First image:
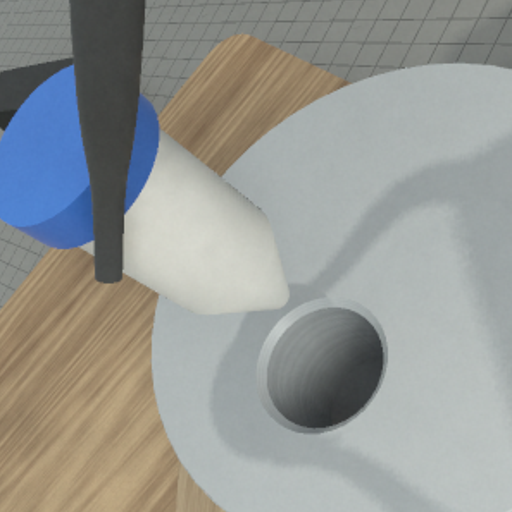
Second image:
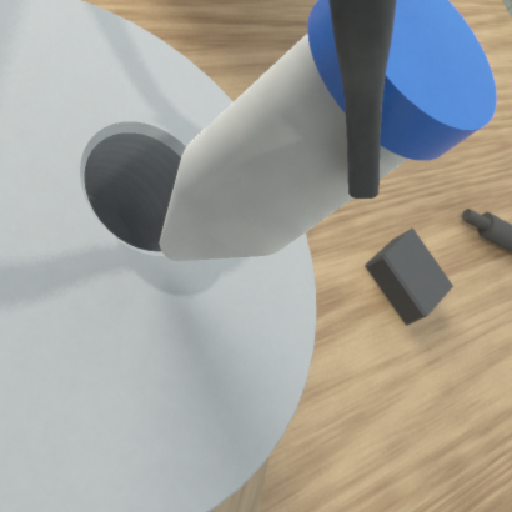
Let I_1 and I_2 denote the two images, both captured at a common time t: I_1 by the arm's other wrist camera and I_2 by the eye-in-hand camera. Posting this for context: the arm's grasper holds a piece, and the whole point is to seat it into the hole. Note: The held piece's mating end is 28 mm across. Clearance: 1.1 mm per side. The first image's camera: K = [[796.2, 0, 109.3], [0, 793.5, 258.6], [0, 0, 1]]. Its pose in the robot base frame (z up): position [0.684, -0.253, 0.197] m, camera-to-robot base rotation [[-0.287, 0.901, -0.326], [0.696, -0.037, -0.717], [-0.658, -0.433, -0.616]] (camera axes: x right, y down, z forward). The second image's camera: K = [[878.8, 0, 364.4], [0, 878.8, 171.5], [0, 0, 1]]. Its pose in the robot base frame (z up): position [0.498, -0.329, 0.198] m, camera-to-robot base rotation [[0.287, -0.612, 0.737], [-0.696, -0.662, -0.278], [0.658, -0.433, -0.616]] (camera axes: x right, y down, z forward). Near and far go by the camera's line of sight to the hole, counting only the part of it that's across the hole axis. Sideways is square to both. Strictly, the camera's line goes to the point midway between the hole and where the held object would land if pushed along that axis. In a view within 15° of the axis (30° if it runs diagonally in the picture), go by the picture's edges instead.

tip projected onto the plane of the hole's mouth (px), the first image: (291, 307)
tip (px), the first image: (276, 296)
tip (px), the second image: (173, 246)
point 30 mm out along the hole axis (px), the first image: (247, 313)
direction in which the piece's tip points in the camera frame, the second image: [-0.66, 0.48, 0.58]
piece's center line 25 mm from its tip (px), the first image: (219, 256)
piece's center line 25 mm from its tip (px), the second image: (240, 192)

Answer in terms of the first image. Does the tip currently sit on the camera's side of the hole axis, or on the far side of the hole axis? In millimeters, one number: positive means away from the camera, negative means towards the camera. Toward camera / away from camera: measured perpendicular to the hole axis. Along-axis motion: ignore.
+16.2

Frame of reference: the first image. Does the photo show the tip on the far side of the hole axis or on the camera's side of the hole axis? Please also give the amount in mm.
far side, 16.2 mm
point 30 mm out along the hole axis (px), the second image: (223, 126)
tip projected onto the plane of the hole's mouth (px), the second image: (156, 258)

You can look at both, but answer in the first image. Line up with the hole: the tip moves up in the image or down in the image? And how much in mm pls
down, 7.1 mm

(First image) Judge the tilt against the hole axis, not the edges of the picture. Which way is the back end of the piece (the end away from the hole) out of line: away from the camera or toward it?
Toward it

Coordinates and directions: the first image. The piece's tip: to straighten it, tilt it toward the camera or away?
Toward, by 3°.
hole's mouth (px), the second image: (150, 187)
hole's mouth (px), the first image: (318, 363)
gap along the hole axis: 7.1 mm
